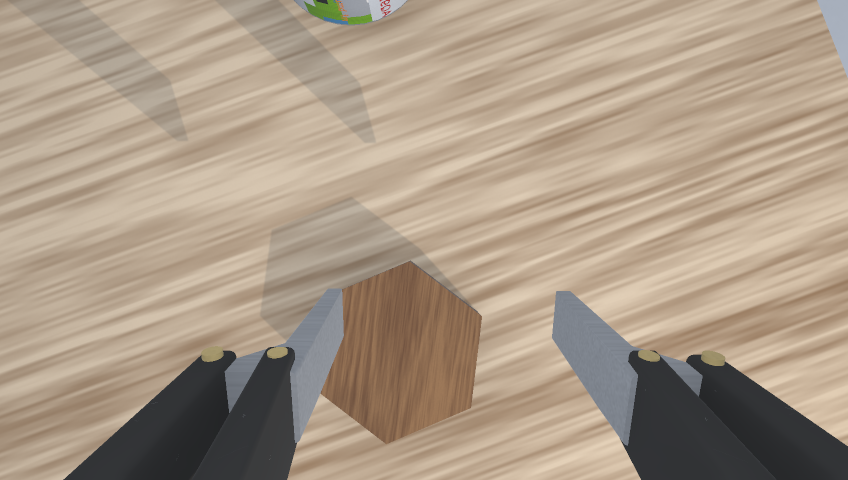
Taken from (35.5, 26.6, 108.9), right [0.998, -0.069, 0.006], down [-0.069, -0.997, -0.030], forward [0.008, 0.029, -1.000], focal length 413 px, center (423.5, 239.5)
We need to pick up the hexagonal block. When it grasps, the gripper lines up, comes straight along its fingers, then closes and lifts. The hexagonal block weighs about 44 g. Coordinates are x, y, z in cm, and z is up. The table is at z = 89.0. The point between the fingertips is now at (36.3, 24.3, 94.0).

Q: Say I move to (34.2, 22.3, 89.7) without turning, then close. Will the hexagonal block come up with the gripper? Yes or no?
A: Yes
